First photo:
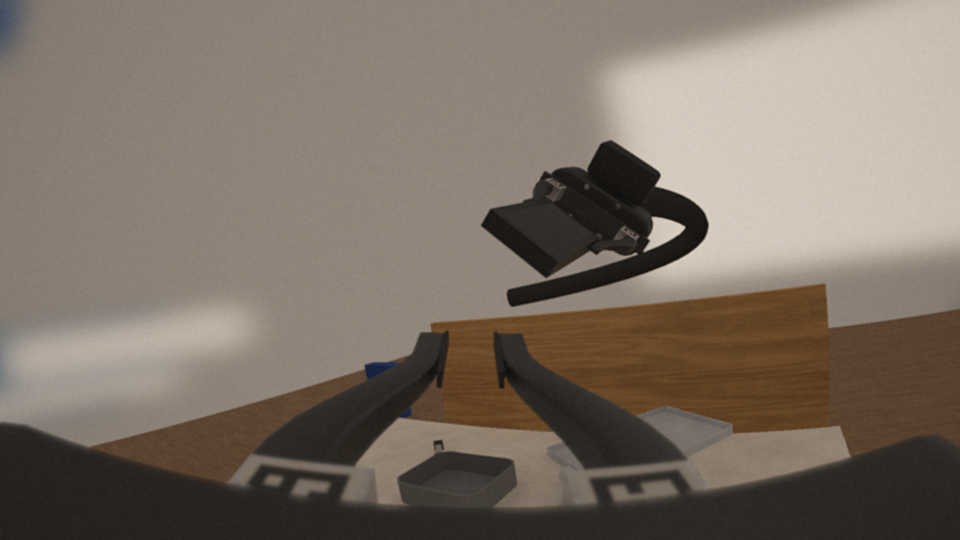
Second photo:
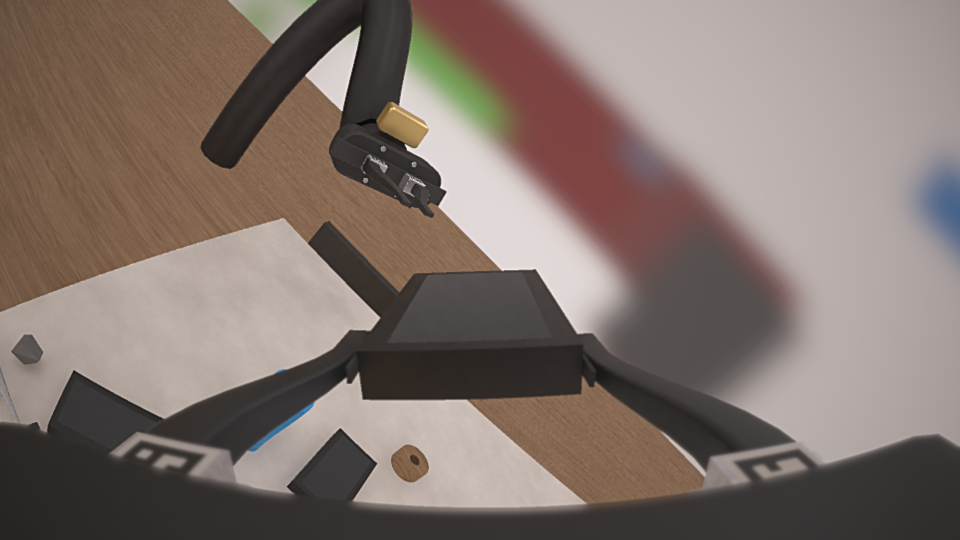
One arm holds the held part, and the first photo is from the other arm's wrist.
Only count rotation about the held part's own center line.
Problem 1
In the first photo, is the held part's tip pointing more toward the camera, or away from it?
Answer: toward

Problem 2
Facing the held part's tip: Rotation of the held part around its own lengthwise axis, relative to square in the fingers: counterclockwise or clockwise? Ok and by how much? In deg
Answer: 3 deg clockwise

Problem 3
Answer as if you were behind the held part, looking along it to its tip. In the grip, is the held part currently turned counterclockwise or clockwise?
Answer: counterclockwise

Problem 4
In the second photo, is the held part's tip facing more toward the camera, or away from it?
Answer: away
